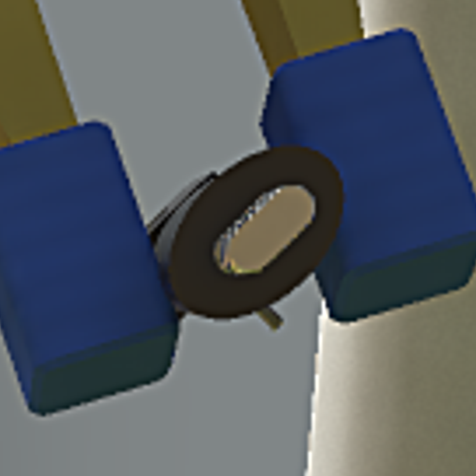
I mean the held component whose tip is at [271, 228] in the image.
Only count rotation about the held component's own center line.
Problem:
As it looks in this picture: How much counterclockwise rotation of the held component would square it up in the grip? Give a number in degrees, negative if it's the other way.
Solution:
-28
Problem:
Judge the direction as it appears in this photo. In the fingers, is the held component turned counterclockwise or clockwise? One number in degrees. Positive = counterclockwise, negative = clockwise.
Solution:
28
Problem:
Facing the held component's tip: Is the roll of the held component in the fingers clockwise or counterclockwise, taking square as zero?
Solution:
Counterclockwise
